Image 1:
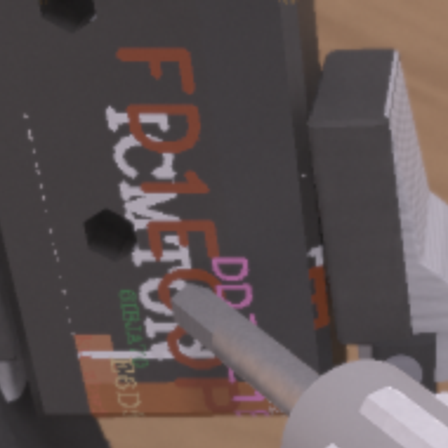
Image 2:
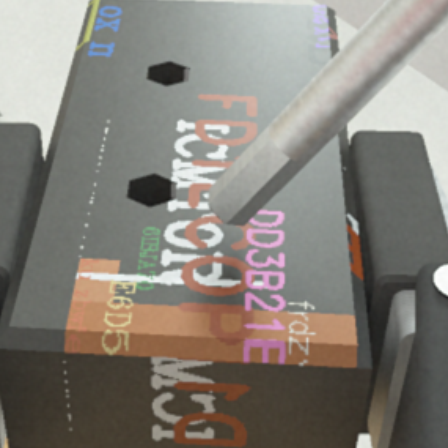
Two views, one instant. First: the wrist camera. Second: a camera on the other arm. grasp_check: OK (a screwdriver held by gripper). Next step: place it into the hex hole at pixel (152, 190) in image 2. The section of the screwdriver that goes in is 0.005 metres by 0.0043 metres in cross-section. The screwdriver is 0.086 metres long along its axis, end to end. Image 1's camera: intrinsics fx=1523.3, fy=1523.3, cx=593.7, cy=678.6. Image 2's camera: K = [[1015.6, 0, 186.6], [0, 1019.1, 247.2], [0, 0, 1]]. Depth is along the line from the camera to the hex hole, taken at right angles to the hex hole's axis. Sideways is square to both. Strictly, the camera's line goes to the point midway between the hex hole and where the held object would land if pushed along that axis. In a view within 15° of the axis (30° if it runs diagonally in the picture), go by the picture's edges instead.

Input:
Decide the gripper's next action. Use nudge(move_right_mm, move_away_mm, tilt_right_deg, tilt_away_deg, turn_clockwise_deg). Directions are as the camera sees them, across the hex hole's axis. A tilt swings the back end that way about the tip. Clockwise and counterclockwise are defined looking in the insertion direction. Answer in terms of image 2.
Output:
nudge(-7.3, 6.6, -34, 2, 0)
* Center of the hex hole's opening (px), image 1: (110, 235)
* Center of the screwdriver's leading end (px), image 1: (190, 304)
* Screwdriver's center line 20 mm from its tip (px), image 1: (282, 379)
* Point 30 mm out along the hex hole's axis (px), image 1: (44, 372)
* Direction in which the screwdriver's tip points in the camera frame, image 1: [-0.61, -0.51, 0.61]
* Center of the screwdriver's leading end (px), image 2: (224, 209)
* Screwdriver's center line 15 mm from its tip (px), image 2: (325, 105)
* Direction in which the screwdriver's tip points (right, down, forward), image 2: [-0.58, 0.59, 0.57]
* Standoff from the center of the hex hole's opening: 3.0 mm
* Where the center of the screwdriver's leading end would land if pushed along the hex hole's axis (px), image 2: (223, 232)
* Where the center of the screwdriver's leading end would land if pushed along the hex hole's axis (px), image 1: (194, 292)

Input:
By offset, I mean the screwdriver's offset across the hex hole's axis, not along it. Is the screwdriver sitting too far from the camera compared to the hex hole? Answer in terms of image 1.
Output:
Yes

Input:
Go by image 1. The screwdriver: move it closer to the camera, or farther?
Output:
Closer
